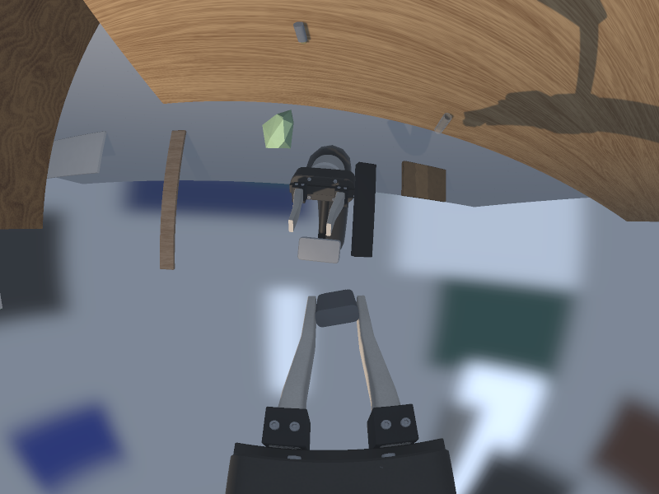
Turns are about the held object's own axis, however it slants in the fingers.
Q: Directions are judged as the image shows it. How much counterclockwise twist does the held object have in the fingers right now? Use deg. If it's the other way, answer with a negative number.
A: 10
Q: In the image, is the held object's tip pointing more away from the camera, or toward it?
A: Away
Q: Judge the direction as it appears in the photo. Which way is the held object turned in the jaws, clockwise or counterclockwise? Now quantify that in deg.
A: Counterclockwise, 10°
